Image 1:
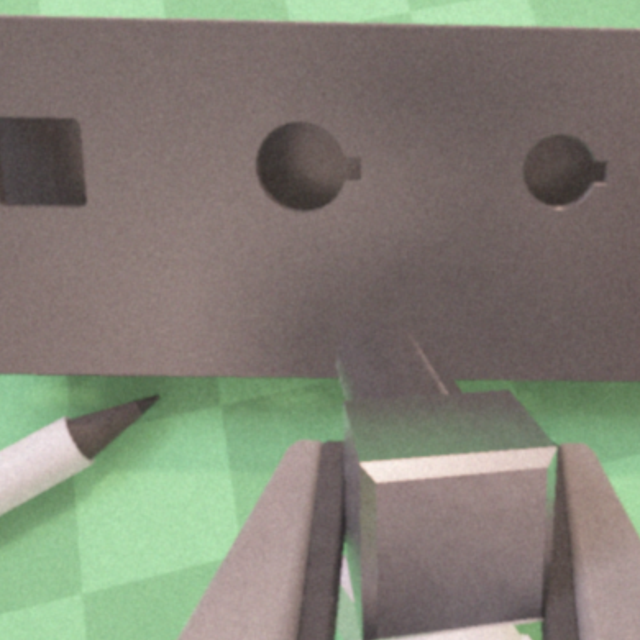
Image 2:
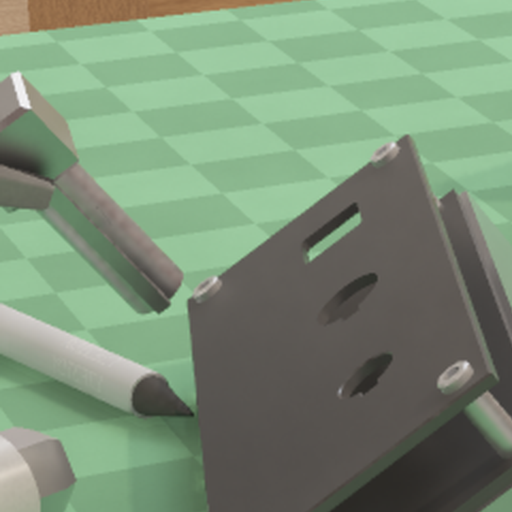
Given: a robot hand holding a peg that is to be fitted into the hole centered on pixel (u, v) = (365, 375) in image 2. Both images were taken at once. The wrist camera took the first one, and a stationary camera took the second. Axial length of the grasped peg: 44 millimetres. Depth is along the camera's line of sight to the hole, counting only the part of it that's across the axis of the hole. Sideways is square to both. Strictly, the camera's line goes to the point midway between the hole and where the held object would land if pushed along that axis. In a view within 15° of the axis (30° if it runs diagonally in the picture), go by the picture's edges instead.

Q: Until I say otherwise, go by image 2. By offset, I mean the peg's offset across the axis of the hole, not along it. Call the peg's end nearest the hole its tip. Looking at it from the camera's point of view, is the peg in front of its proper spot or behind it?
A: behind
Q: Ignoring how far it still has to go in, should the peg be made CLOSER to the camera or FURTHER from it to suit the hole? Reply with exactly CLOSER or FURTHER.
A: CLOSER
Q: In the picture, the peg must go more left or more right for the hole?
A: More right
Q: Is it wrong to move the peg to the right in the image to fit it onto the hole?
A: No
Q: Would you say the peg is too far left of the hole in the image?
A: Yes
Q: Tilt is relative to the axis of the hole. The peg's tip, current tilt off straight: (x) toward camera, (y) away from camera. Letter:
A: y
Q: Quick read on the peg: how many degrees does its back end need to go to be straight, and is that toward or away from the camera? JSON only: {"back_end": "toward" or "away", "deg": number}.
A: {"back_end": "away", "deg": 12}
